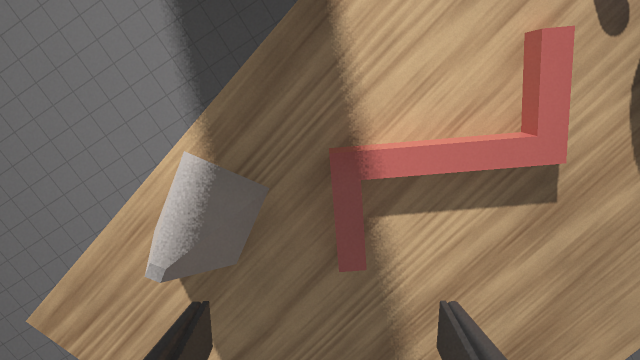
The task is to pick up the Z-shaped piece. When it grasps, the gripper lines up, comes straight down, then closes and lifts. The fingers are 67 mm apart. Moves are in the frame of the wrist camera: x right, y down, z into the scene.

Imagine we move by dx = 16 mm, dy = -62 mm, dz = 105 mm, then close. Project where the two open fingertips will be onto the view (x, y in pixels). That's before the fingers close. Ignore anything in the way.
[290, 145] and [409, 145]

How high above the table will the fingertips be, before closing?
4 mm

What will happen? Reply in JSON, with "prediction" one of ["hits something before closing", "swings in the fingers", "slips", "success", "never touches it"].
{"prediction": "hits something before closing"}
